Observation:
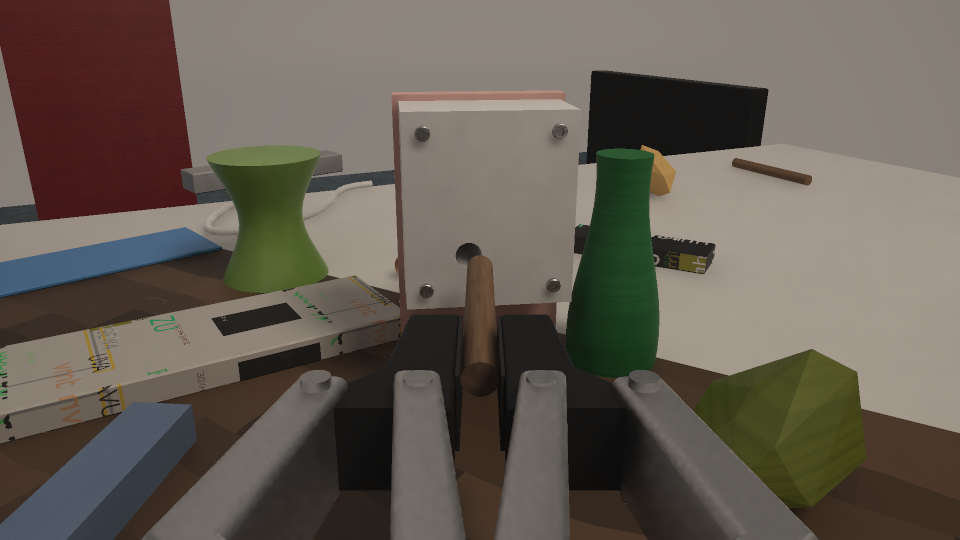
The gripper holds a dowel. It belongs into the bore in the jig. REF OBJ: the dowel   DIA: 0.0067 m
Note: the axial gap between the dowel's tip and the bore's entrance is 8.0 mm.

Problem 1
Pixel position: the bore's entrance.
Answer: [468, 255]
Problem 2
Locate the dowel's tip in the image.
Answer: [479, 267]
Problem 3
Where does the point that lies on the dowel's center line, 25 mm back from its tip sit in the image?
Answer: [479, 300]
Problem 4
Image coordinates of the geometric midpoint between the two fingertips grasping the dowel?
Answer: [479, 347]
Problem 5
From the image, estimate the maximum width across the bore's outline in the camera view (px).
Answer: 26
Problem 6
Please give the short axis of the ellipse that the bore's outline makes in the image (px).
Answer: 25
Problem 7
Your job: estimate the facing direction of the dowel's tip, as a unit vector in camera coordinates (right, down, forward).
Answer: [0.00, -0.30, 0.95]
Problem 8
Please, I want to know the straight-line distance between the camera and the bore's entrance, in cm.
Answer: 19.0 cm
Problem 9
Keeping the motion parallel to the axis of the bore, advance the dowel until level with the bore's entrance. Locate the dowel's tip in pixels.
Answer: [476, 257]
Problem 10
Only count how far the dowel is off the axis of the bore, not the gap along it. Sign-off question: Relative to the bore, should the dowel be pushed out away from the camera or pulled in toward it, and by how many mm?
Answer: In toward the camera, 1.3 mm
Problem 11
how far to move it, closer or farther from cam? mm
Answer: closer, 1.3 mm
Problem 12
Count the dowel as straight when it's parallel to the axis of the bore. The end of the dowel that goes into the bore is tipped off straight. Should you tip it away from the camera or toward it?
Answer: toward
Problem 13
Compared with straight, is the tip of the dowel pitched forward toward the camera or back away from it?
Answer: The tip is pitched back away from the camera.
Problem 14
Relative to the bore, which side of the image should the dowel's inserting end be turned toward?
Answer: Left
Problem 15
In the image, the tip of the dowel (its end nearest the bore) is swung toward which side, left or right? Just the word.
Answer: right
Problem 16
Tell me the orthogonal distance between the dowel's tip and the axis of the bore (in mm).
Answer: 2.2
